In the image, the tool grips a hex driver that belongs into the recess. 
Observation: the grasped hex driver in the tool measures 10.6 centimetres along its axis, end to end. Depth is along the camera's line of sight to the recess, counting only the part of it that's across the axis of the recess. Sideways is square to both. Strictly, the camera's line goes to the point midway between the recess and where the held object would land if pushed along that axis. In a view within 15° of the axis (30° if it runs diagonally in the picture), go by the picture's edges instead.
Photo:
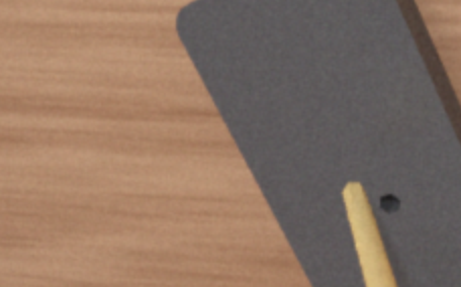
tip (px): (353, 191)
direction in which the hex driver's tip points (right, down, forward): [-0.21, -0.27, 0.94]
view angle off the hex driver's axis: 19.7°
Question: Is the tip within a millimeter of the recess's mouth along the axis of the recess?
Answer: no
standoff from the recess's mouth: 12.7 mm
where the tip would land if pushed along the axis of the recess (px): (368, 163)
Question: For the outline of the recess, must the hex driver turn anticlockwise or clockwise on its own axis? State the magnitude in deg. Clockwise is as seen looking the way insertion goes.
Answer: 23.9° anticlockwise
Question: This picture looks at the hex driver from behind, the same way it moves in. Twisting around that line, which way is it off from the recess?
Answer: Clockwise.
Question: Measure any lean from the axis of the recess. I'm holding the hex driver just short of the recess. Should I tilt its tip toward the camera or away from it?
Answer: Toward the camera.
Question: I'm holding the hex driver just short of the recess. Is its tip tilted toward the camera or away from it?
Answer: Away from the camera.
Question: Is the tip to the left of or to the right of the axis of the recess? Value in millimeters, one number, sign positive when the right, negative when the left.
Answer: -7.4
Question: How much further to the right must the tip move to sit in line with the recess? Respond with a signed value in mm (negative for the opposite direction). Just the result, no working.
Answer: 7.4
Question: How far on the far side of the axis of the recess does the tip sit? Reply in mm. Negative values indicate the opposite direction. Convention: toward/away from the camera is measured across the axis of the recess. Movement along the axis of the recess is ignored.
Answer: -6.1
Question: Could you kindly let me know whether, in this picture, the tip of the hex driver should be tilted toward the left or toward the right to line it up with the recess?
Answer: The tip should be tilted toward the right.
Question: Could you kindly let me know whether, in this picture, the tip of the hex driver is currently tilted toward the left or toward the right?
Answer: The tip is tilted toward the left.
